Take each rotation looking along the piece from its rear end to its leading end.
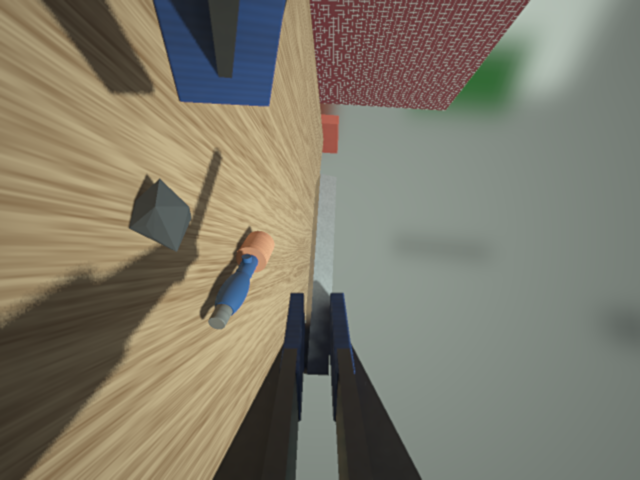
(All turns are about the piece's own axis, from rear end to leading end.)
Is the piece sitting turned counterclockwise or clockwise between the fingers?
clockwise
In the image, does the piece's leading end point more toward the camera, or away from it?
away
